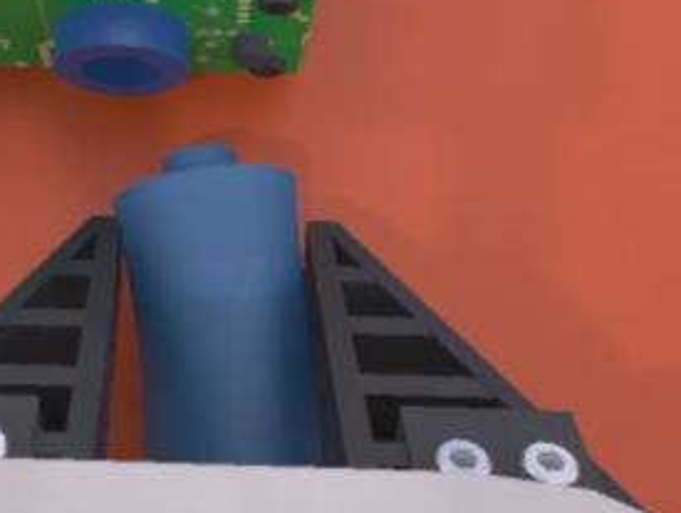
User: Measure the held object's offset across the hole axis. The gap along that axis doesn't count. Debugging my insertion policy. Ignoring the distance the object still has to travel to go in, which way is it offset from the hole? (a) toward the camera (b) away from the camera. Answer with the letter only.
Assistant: b
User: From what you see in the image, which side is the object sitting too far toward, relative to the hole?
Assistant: The right
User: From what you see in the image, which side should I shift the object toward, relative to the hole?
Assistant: The left
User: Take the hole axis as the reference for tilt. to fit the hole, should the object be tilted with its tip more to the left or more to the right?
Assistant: right
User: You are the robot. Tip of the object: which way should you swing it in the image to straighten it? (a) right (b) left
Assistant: a
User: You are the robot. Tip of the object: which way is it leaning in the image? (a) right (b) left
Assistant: b
